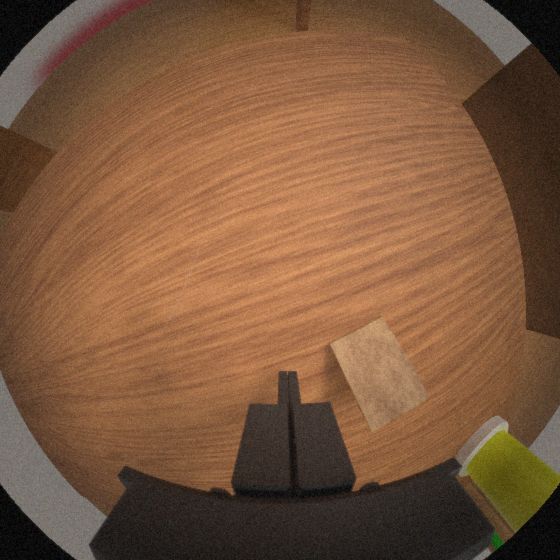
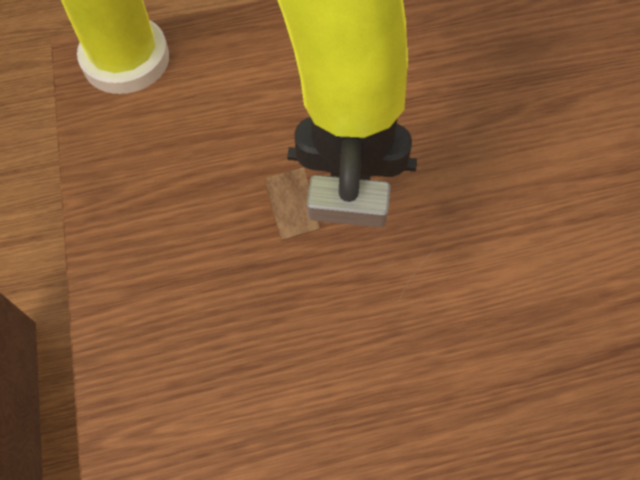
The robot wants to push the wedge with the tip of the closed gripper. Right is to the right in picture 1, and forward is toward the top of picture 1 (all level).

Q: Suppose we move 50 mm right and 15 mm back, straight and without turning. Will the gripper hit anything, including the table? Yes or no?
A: Yes
